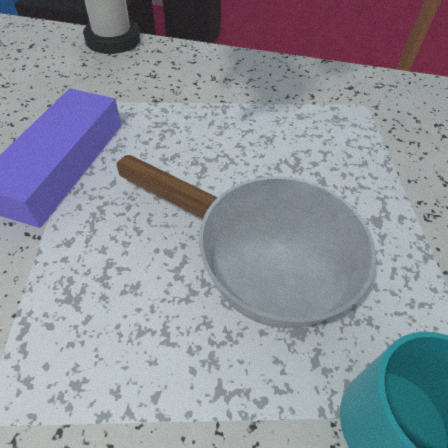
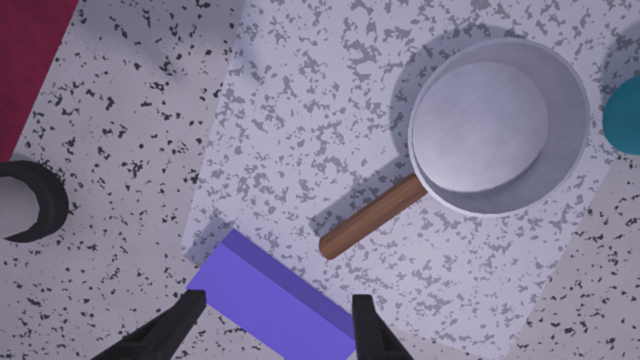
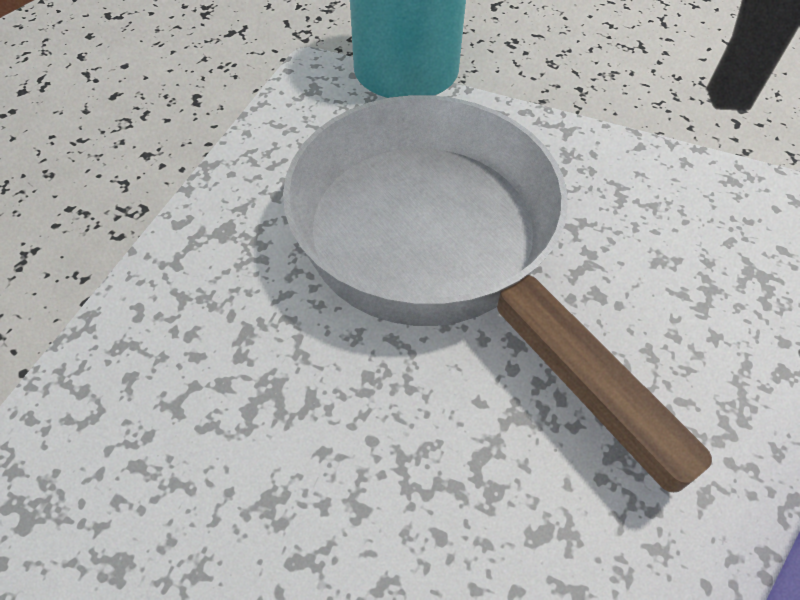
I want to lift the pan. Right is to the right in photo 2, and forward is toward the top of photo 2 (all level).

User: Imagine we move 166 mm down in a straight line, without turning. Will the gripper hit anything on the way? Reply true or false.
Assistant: false
